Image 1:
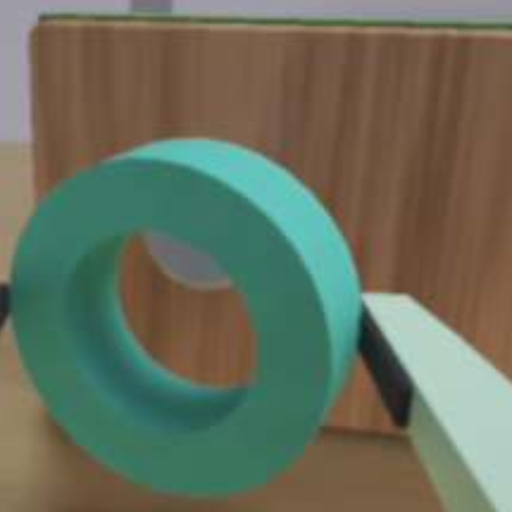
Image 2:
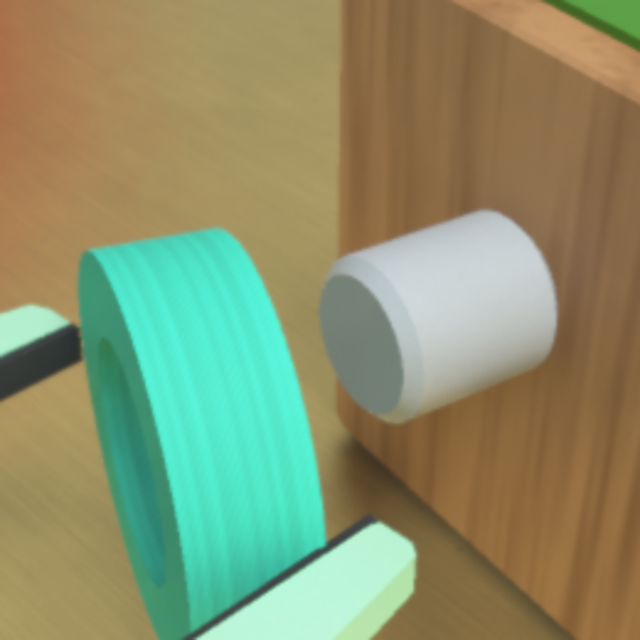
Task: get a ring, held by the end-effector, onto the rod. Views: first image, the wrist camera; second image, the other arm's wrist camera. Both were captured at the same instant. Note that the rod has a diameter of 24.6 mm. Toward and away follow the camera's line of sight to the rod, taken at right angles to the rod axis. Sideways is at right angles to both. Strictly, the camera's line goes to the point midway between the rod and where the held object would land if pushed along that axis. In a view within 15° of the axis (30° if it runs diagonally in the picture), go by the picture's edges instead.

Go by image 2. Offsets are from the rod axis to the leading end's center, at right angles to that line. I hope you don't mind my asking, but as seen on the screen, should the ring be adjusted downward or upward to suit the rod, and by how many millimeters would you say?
Upward, 6.5 mm
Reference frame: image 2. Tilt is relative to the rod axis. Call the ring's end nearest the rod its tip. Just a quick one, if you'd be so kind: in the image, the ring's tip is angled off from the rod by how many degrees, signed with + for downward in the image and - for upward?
+9°
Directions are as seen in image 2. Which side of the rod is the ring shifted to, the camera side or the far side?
The far side, 1.4 mm.
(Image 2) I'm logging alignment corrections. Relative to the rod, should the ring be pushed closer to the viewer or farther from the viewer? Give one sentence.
It should be pushed closer to the viewer.
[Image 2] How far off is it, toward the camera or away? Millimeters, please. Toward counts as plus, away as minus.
-1.4 mm
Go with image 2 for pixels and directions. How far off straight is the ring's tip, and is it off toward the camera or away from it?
11°, toward the camera
